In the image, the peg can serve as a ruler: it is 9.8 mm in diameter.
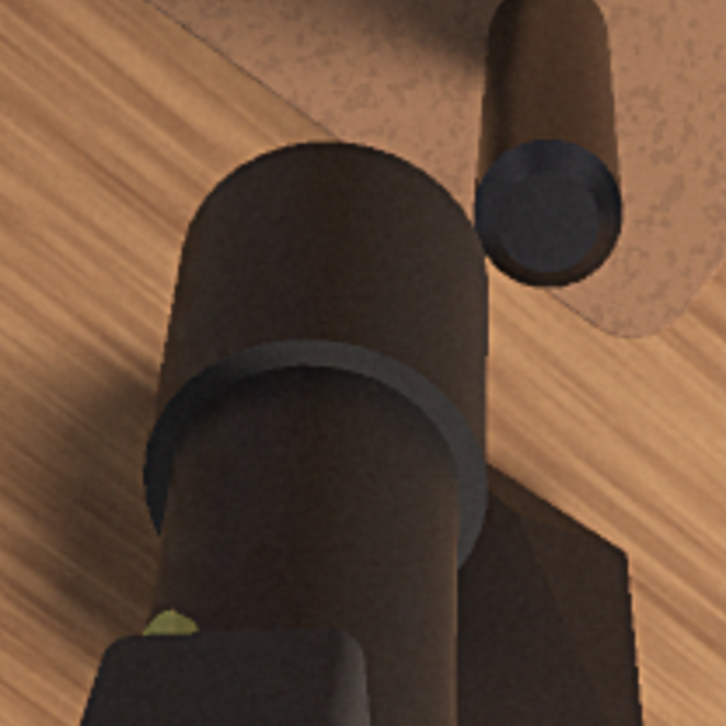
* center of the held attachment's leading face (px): (334, 282)
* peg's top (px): (548, 222)
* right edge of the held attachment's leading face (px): (487, 298)
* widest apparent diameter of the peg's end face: 102 px
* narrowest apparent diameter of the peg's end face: 100 px
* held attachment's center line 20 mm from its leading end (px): (317, 469)
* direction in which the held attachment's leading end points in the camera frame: [0.00, -0.70, 0.71]
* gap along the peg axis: 11 mm
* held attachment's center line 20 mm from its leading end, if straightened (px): (307, 402)
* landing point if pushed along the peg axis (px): (346, 228)
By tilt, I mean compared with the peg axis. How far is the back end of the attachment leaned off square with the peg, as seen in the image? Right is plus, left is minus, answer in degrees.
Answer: 2°
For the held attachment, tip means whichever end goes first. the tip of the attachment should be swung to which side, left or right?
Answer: right
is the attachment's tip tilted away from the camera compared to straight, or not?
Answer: no
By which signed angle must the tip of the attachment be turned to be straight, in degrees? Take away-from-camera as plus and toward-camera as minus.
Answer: +11°
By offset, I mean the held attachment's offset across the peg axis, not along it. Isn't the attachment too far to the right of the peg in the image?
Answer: No
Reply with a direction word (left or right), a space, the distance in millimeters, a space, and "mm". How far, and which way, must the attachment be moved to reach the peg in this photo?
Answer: right 13 mm
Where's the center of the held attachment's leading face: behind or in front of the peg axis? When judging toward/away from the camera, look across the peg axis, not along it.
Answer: behind
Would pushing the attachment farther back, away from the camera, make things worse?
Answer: Yes
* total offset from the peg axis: 13 mm
